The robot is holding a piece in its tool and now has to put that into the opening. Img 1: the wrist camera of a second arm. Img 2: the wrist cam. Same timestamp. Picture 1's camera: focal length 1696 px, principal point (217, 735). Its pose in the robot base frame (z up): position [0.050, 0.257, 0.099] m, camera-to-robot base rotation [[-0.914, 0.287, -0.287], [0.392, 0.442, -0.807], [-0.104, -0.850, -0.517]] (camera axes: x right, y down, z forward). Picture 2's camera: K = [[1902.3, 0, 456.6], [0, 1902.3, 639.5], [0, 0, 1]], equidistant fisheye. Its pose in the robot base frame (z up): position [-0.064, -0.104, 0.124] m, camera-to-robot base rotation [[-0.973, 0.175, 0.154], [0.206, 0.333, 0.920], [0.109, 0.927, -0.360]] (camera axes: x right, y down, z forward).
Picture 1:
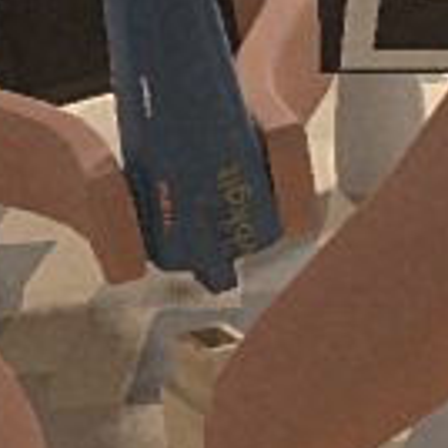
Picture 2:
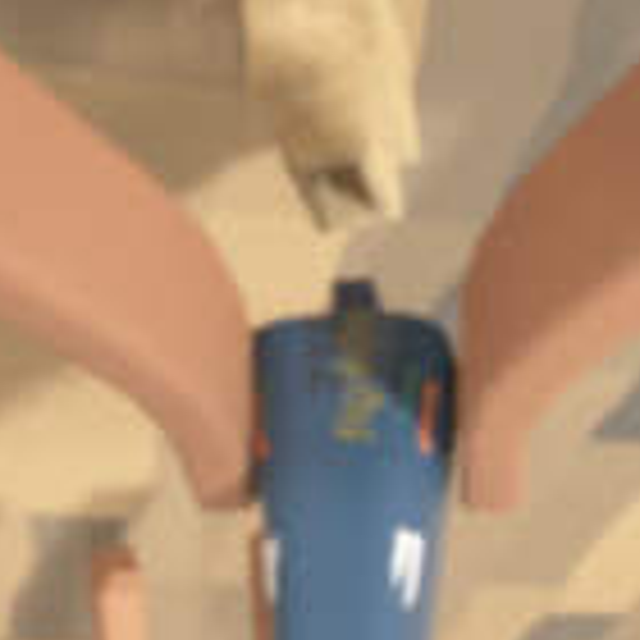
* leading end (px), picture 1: (216, 283)
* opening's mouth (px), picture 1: (213, 337)
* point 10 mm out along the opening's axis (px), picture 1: (206, 266)
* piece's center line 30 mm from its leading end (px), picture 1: (170, 60)
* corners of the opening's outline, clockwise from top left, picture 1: (185, 333), (217, 325), (241, 341), (210, 349)
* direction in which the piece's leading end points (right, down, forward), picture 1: [0.19, 0.77, 0.60]
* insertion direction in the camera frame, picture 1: [0.10, 0.85, 0.52]
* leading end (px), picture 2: (359, 296)
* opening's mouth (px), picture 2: (344, 193)
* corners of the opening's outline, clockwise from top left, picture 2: (306, 173), (357, 161), (381, 213), (331, 224)
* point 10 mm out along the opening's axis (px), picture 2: (353, 284)
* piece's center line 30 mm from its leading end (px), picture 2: (353, 608)
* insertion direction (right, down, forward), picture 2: [-0.11, -0.93, 0.36]
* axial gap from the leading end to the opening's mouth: 9 mm
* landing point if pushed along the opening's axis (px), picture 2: (351, 218)
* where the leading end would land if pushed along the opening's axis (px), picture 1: (222, 345)

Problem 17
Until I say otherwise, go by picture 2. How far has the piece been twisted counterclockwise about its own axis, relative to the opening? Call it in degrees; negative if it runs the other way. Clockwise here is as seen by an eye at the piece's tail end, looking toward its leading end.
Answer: -4

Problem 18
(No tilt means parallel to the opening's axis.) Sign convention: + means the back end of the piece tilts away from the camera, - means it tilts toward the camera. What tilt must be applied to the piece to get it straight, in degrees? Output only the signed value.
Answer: -5

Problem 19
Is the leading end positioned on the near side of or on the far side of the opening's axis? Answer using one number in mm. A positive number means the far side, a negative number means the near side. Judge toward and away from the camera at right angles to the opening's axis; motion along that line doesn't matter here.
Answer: 4

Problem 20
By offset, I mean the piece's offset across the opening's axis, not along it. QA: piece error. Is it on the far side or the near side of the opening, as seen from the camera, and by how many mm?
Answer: Far side, 4 mm

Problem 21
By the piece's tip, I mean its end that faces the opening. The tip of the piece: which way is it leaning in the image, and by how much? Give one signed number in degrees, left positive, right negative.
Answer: -6°

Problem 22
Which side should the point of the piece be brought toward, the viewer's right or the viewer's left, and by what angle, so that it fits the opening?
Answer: The viewer's left, 6°

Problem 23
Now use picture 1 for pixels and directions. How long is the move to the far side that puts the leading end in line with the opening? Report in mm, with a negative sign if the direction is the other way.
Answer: 4

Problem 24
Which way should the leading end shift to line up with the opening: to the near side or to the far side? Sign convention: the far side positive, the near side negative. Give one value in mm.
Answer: 4

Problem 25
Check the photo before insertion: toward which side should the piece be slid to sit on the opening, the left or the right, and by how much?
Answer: The left, 1 mm

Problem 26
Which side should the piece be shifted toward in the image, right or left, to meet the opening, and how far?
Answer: Left, 1 mm
